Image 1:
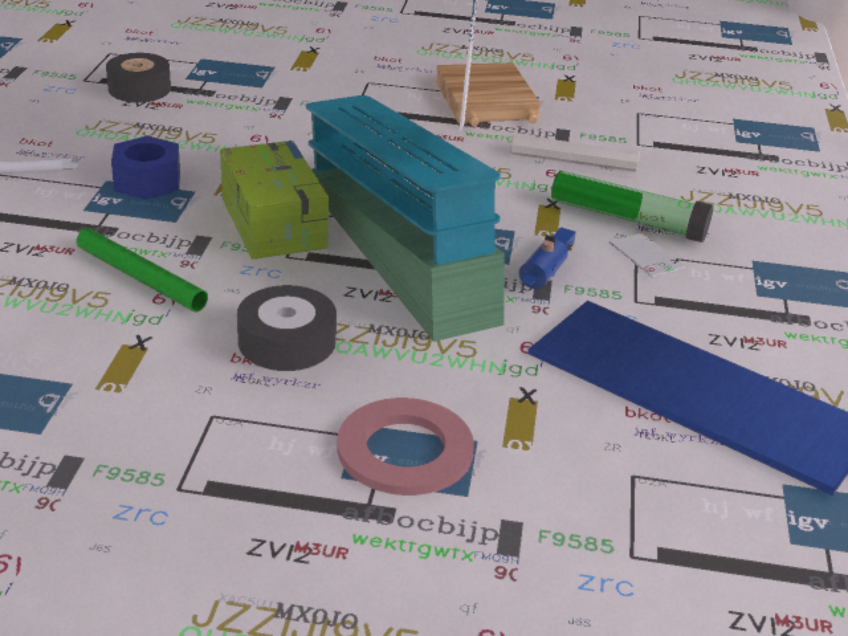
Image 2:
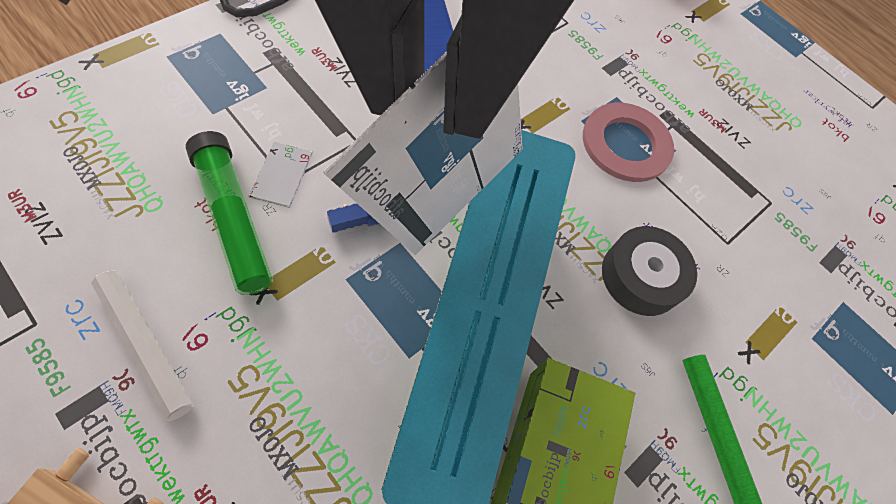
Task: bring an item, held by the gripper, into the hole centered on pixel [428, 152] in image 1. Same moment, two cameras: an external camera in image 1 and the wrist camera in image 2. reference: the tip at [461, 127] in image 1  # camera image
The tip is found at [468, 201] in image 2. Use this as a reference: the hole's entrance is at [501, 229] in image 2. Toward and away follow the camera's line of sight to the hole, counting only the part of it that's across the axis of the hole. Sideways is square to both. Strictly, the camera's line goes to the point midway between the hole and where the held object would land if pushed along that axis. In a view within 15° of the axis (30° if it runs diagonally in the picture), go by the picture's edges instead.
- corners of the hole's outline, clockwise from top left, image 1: [401, 137], [404, 136], [458, 169], [454, 170]
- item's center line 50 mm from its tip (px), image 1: [474, 9]
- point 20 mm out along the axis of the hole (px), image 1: [427, 108]
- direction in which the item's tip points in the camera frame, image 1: [-0.10, 0.97, 0.23]
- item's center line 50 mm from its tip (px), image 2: [445, 148]
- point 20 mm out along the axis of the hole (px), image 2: [512, 210]
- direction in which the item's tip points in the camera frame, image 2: [0.16, 0.20, 0.97]
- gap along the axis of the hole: 10.0 mm
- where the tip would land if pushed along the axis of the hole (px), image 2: [465, 211]
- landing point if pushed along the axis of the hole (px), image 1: [462, 149]

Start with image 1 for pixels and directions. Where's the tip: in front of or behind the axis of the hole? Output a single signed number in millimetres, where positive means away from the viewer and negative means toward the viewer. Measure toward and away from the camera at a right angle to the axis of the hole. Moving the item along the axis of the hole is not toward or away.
4.4

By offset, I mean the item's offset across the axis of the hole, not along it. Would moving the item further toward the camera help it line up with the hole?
Yes

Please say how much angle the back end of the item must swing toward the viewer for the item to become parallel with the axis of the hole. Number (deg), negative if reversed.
13

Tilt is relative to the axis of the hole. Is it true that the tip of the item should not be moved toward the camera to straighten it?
Yes

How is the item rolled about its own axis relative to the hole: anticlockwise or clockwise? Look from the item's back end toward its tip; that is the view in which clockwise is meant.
clockwise

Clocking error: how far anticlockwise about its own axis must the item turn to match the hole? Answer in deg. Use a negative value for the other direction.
30

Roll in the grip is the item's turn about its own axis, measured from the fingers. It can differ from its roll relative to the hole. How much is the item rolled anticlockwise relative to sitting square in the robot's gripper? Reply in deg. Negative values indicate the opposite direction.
-30

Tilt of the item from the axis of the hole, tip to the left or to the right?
left

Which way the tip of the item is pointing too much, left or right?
It points too much to the left.

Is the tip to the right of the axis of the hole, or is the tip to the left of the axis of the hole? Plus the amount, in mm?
right, 14.6 mm

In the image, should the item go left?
Yes

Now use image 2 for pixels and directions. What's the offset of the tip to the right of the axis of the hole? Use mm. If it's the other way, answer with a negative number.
-15.3

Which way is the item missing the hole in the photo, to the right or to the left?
It's missing it to the left.
